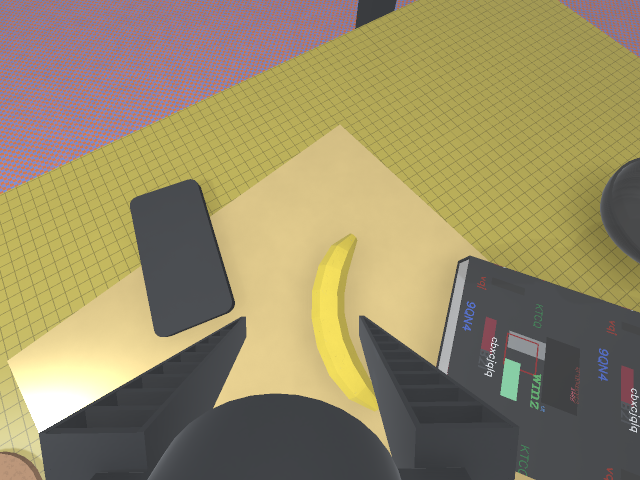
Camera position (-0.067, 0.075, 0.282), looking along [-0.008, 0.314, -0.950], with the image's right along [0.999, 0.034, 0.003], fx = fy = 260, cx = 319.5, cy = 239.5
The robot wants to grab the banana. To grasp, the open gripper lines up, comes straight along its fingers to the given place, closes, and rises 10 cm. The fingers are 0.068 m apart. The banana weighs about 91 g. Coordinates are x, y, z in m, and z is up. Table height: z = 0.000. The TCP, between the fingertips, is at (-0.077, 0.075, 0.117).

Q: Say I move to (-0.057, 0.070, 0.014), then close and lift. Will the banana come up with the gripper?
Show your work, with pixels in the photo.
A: Open fingertips: (293, 332) and (363, 331)
Their height above the table: 0.014 m
Way in: clear.
The fingers overlap it by 0.019 m from their tips.
Width at the pads: 0.034 m
Once gripped, the pads press on it about 20° from head-on.
Weight: about 91 g
Center of mass: (337, 315)
The pads can hold that.
Answer: Yes

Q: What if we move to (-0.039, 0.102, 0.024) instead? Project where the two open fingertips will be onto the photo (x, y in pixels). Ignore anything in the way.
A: (314, 298) and (383, 297)

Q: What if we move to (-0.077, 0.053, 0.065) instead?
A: (260, 356) and (349, 355)
